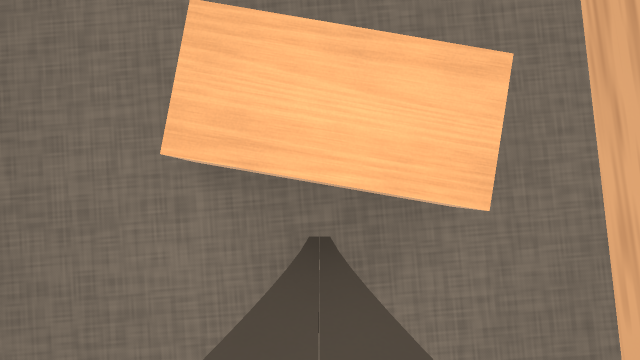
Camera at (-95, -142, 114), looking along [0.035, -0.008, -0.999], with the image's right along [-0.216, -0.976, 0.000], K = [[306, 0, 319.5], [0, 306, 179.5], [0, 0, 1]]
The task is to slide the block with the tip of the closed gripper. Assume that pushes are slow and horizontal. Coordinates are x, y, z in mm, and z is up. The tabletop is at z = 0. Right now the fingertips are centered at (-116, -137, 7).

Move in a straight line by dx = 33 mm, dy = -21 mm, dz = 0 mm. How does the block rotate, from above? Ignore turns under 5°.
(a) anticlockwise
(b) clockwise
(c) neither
a

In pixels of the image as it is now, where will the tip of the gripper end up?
(357, 146)

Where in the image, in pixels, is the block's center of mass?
(335, 114)

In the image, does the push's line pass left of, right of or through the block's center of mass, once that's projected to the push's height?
Right of it
